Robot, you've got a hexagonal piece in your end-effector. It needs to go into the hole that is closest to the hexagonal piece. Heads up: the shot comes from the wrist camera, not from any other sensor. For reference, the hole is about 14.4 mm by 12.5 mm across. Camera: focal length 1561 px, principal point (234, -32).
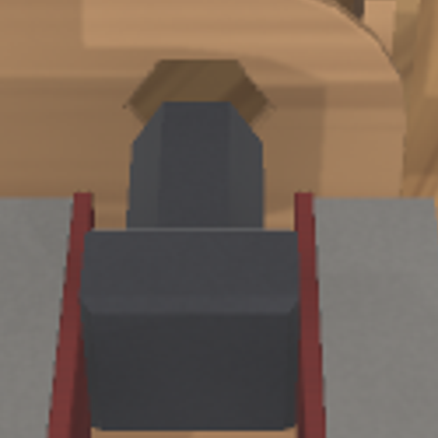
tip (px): (197, 140)
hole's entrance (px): (198, 109)
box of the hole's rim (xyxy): [130, 63, 265, 153]
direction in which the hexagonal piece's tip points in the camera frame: [0.00, -0.63, 0.78]
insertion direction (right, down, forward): [0.00, -0.63, 0.78]
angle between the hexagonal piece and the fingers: 1°
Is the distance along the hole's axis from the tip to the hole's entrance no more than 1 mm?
no
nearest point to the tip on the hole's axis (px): (197, 140)
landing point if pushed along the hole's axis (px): (198, 109)
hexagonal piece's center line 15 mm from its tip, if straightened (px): (194, 259)
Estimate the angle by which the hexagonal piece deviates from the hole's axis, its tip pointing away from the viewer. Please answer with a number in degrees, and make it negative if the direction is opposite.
0
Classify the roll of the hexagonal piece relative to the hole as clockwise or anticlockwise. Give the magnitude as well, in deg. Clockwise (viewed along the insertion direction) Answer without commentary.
0°
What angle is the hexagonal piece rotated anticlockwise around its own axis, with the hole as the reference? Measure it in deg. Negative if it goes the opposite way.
0
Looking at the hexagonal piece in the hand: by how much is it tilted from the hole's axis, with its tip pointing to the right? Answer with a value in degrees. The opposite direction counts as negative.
0
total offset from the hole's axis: 0.0 mm
